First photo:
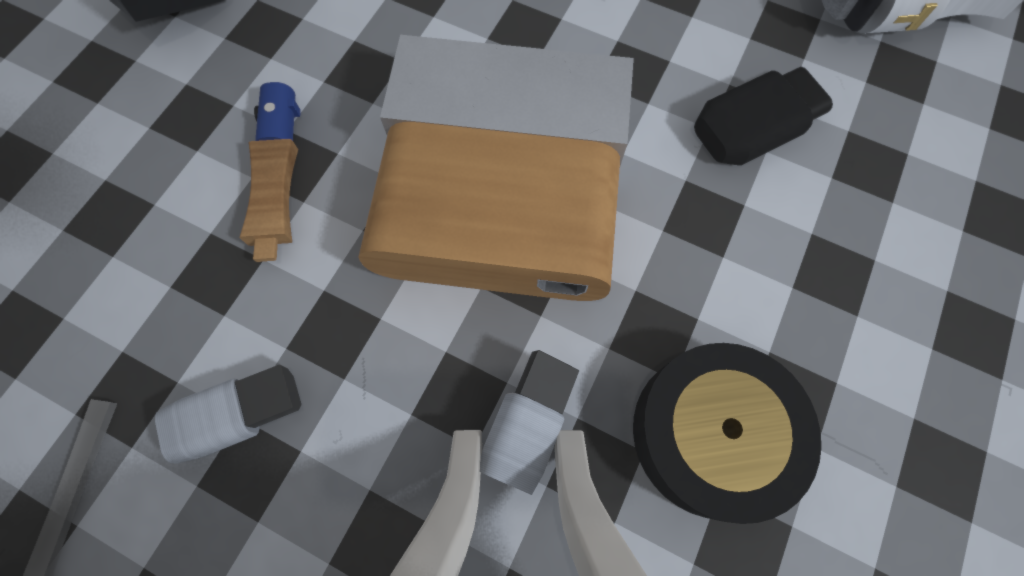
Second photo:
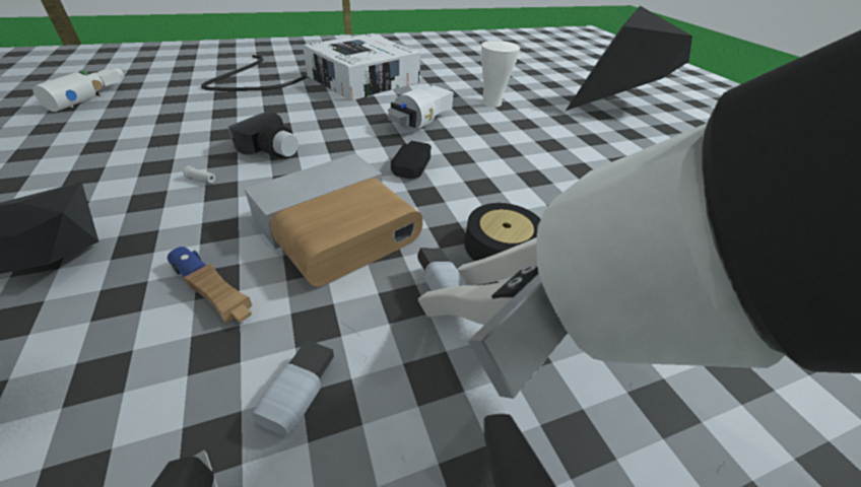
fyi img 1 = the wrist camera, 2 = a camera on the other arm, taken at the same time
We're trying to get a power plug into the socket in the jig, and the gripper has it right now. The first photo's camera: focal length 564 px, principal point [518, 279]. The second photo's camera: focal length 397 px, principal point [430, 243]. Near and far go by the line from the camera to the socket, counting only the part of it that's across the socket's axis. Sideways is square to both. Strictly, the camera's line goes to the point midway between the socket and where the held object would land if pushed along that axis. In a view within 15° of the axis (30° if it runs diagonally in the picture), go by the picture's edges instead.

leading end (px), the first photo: [553, 360]
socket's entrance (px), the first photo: [561, 288]
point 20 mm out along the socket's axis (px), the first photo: [554, 355]
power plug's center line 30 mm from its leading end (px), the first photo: [510, 465]
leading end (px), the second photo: [427, 253]
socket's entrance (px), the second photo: [403, 233]
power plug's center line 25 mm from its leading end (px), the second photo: [448, 285]
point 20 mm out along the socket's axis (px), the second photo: [426, 252]
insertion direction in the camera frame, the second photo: [-0.64, -0.53, 0.56]
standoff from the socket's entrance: 21.4 mm
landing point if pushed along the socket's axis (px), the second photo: [403, 233]
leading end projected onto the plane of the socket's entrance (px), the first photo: [561, 288]
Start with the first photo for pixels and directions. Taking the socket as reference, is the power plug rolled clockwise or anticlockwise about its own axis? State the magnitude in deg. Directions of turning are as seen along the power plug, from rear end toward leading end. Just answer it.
clockwise, 20°
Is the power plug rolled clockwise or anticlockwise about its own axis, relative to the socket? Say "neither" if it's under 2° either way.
clockwise
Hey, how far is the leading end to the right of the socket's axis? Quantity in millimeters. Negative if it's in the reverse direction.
-0.2
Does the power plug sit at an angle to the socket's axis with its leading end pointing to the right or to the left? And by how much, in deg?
right, 16°
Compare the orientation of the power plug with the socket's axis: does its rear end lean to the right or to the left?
left
